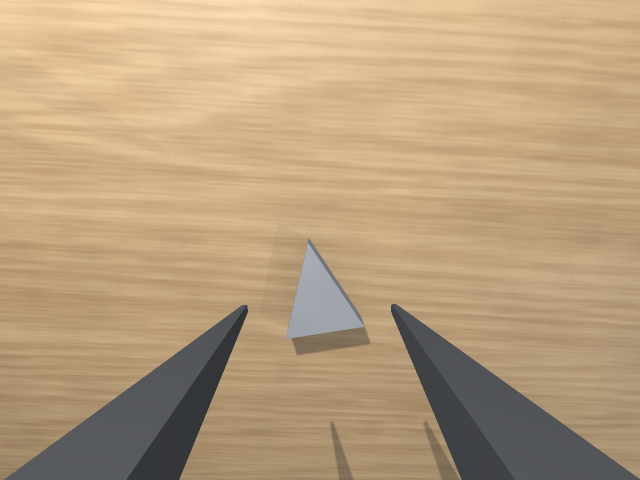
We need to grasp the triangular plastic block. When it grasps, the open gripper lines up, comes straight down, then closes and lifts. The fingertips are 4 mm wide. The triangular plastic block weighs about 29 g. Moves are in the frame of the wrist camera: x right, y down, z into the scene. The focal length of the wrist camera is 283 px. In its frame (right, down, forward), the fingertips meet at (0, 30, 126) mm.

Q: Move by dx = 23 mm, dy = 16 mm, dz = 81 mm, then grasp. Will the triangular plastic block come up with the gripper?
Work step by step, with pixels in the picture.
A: Open fingertips: (307, 303) and (394, 302)
Their height above the table: 12 mm
Way in: a finger hits the triangular plastic block at (304, 307).
Answer: No
